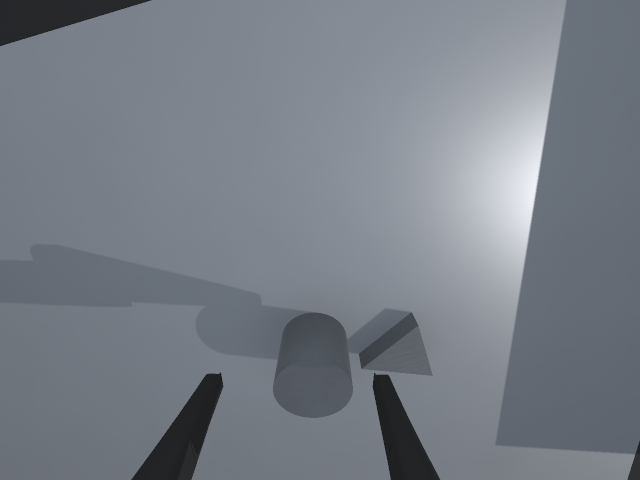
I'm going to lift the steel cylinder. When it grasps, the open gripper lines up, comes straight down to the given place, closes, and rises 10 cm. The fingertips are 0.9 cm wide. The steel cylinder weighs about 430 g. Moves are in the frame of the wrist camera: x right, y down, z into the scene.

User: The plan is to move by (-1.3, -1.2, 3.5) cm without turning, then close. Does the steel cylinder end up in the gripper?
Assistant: No.
